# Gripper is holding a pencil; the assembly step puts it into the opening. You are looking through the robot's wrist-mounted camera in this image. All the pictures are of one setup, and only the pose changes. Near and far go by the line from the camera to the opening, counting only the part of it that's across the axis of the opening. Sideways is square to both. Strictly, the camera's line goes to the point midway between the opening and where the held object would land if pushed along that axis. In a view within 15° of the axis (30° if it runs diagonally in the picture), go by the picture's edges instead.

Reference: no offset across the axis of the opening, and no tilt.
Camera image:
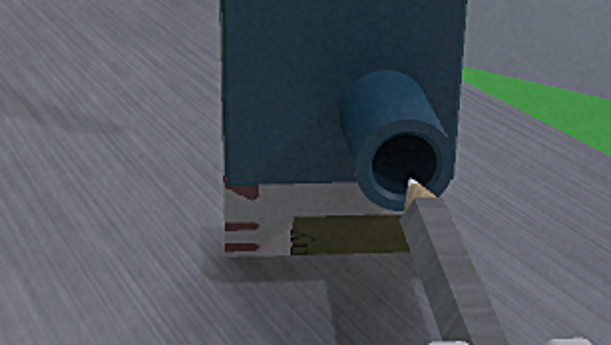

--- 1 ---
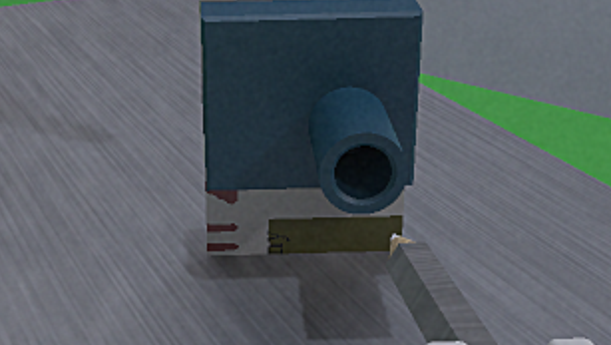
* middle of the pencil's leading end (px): [394, 236]
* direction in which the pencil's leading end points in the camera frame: [-0.04, -0.30, 0.95]
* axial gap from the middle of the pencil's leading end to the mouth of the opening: 29 mm

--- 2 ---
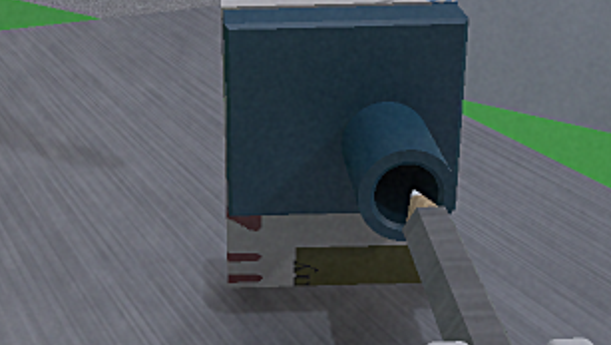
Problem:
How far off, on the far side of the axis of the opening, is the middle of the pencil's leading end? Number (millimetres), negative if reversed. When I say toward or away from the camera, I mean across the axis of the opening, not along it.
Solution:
-3
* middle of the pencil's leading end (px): [414, 192]
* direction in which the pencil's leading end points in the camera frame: [0.00, -0.41, 0.91]
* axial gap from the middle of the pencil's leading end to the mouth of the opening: 6 mm

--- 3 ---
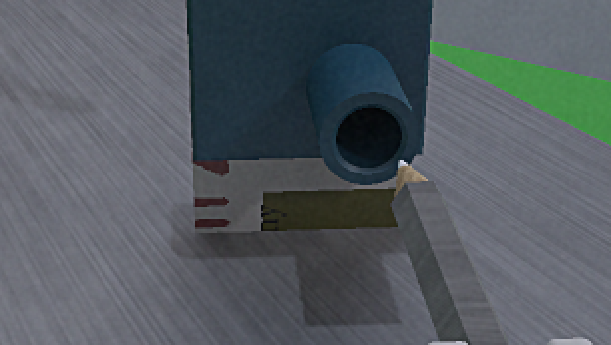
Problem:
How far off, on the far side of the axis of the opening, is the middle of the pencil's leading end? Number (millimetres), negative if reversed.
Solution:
3
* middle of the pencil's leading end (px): [401, 161]
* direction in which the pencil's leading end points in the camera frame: [-0.04, -0.49, 0.87]
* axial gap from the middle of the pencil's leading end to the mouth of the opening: 8 mm

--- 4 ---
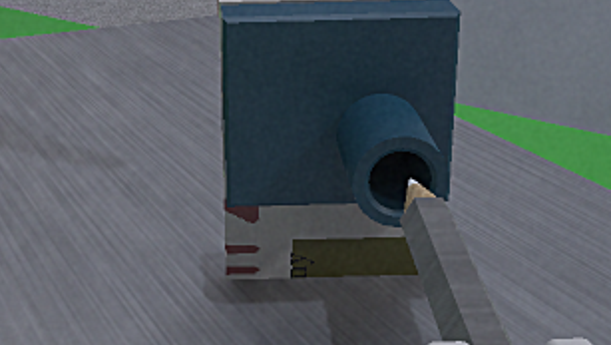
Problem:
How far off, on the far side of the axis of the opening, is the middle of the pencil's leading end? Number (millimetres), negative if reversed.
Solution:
-4
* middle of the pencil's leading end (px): [411, 181]
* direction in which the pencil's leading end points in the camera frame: [-0.01, -0.44, 0.90]
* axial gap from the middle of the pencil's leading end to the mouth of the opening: 11 mm

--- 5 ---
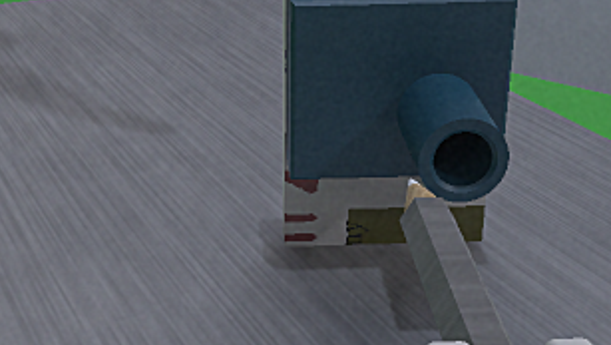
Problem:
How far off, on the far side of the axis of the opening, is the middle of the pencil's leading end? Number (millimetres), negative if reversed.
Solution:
-13
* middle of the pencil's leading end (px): [411, 181]
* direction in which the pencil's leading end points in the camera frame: [-0.01, -0.44, 0.90]
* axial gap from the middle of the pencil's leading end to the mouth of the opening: 25 mm

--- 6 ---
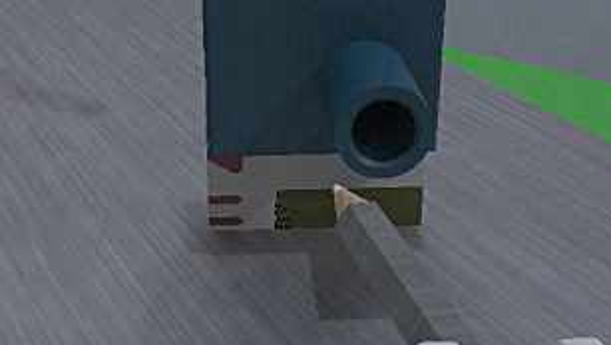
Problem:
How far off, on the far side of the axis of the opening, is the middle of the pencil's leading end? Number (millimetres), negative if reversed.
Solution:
2
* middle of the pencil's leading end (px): [335, 187]
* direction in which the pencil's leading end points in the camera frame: [-0.17, -0.43, 0.89]
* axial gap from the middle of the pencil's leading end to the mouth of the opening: 11 mm
